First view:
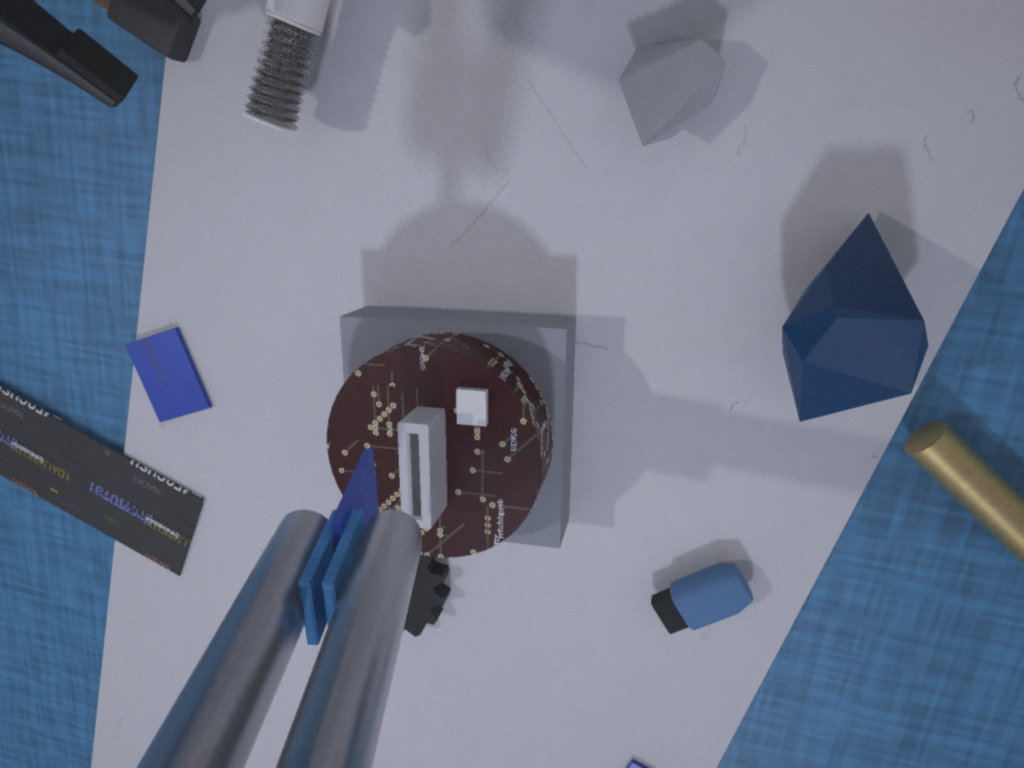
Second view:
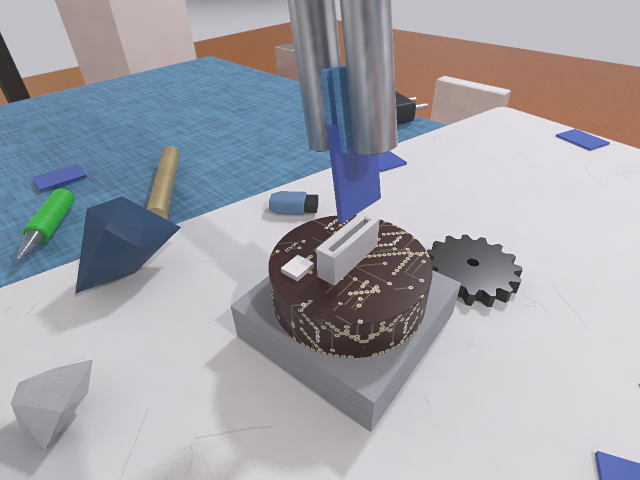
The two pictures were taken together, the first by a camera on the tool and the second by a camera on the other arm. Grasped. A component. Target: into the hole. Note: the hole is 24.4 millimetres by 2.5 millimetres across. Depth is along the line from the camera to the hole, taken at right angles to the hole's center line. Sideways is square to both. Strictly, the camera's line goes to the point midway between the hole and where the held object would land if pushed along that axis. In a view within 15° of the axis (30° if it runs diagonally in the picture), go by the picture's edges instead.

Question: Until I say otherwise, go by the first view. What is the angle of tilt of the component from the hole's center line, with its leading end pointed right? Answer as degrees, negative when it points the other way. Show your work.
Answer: Leading end at [373, 490]
10 mm back along its center line: [364, 512]
If it were straight, that would be at [355, 508]
The difference has a component of 9.6 px right
At about 4.2 px/mm, that's 9.6 / 4.2 = 2.3 mm
Its back end leans asin(2.3 / 10) = 13° that way, so its leading end points left
Answer: -13
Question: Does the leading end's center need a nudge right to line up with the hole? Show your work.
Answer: Leading end at [373, 490], hole at [414, 476]
Gap along the axis ≈ 13.9 mm
Pushed straight in, it lands at [394, 468]
Its miss has a component of 19.9 px left
Scale that way ≈ 3.69 px/mm
Offset = 19.9 / 3.69 = 5.4 mm
Answer: Yes
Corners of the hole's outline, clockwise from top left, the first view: [408, 434], [417, 434], [420, 518], [411, 516]
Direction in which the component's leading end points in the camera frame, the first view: [0.00, -0.37, 0.93]
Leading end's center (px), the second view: [360, 210]
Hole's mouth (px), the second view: [349, 233]
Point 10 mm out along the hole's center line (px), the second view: [350, 211]
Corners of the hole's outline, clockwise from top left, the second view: [327, 247], [364, 217], [369, 219], [333, 250]
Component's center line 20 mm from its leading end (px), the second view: [355, 154]
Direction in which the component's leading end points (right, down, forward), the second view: [0.13, 0.89, 0.43]
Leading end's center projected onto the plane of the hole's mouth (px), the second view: [359, 240]
